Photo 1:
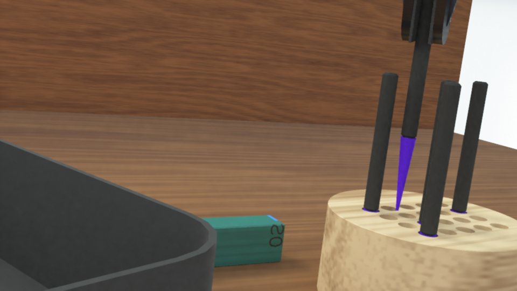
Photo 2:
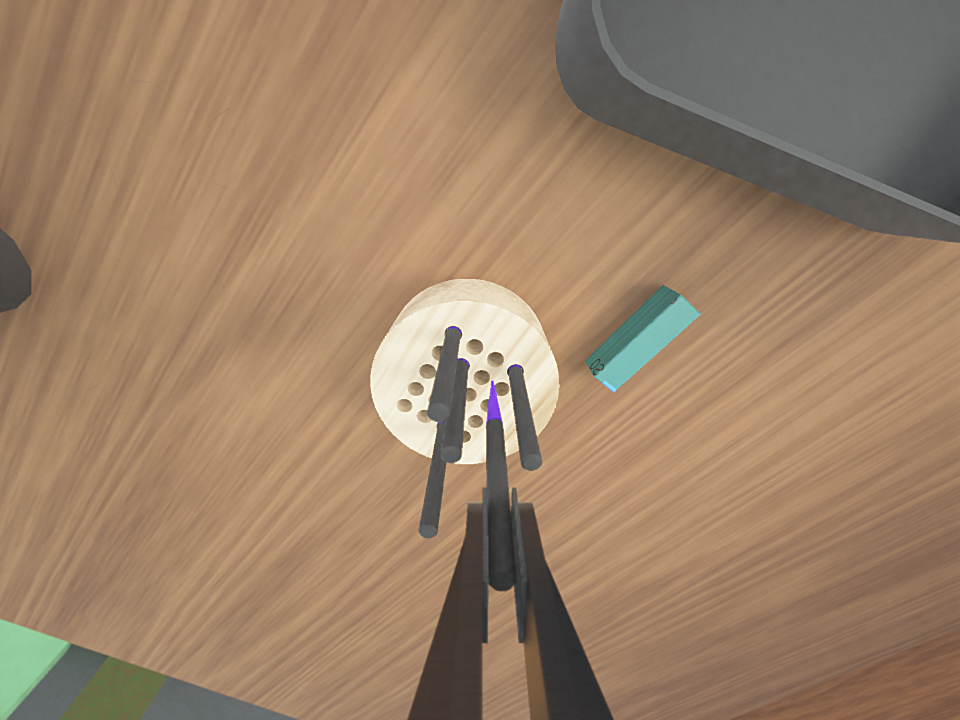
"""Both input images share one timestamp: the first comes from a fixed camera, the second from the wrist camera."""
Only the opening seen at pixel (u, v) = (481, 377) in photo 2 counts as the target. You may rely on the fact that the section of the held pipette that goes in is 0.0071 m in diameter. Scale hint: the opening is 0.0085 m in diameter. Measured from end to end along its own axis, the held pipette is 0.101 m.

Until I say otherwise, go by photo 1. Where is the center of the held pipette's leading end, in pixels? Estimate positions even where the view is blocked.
(397, 210)
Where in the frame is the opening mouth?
(407, 215)
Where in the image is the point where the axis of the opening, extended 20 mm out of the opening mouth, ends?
(413, 174)
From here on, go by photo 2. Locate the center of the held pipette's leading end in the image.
(492, 381)
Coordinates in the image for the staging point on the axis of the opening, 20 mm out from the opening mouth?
(481, 399)
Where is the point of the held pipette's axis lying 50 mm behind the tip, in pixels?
(495, 448)
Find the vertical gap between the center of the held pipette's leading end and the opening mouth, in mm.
1 mm
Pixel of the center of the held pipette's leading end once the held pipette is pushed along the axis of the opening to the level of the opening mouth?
(492, 380)
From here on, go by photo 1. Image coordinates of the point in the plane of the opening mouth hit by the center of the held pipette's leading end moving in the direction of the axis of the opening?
(396, 212)
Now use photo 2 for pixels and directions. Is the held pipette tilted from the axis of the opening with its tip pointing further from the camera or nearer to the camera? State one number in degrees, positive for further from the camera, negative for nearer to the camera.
0
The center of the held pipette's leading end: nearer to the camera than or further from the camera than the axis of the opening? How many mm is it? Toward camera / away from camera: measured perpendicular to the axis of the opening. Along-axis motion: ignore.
further, 2 mm
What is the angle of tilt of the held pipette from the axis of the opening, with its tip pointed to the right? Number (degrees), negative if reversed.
0
